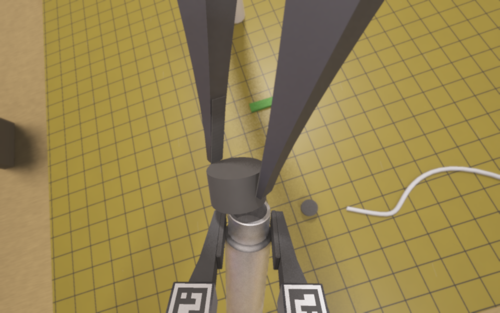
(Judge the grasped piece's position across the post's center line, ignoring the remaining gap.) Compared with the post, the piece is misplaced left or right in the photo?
Left
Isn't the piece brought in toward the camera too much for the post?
No
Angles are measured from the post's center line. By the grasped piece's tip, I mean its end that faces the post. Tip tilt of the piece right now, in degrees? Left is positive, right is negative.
-6°
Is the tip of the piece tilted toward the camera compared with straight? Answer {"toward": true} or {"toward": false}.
{"toward": true}
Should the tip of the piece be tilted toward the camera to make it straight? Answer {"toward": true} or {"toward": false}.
{"toward": false}
